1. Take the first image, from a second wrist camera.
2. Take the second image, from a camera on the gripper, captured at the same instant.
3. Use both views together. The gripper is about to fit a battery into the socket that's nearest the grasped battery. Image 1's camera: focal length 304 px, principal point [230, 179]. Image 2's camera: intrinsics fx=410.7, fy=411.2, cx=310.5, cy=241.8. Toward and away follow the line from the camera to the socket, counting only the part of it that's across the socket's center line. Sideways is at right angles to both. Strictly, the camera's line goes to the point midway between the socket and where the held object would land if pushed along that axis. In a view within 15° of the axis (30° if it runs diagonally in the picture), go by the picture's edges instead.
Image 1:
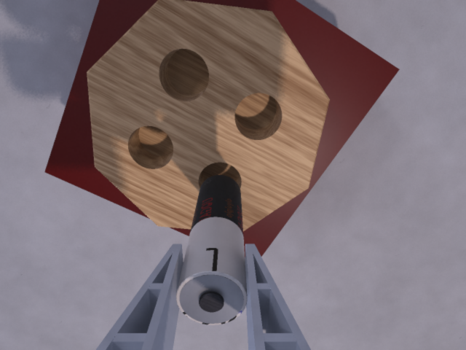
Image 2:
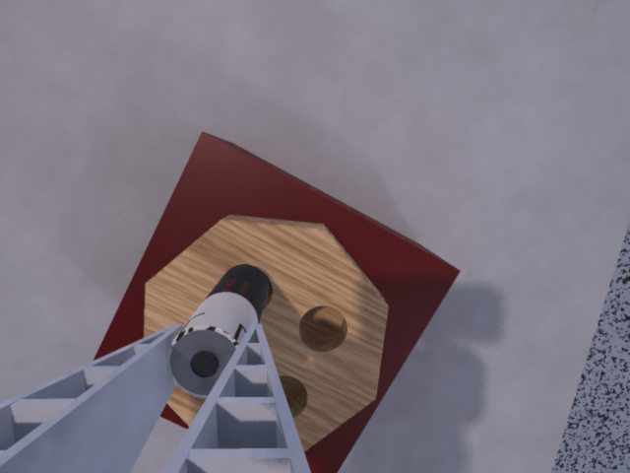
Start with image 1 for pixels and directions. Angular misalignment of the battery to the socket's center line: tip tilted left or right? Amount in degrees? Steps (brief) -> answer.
Tip at [220, 193]
50 mm back along its center line: [215, 256]
If it were straight, that would be at [215, 258]
The difference has a component of 0.7 px left
At about 2.82 px/mm, that's 0.7 / 2.82 = 0.2 mm
Its back end leans asin(0.2 / 50) = 0° that way
Answer: 0°
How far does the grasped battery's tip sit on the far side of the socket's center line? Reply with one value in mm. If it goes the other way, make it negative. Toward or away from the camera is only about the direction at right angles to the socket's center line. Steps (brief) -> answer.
Image 1: tip at [220, 193], socket at [220, 182]
Image 2: tip at [245, 287], socket at [247, 290]
Let g be the gap along the axis, d the offset away from image 1's camera, and s the offset to the right in image 1
s ≈ 0.5 mm
In image 1 it looks 5.7 mm out along the axis: 0.43 g + 0.9 d = 5.7
In image 2 it looks -0.7 mm out along the axis: 0.32 g - 0.87 d + 0.39 s = -0.7
Solving: g = 6.3 mm, d = 3.3 mm
Answer: 3.3
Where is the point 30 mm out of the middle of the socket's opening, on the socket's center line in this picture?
[217, 212]
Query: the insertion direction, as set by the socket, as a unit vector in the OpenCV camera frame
[0.00, -0.42, 0.91]
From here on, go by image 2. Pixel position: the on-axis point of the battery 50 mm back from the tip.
[220, 333]
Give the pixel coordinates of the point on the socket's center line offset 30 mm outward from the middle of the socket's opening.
[236, 313]
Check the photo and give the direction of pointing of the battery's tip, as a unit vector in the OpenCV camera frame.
[-0.01, -0.18, 0.98]
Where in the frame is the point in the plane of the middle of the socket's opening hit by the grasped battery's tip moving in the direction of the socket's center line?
[247, 283]
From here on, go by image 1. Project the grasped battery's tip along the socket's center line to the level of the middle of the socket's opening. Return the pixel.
[220, 188]
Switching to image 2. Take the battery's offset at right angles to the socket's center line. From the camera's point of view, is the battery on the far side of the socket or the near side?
The near side
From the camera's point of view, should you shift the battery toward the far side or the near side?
The far side
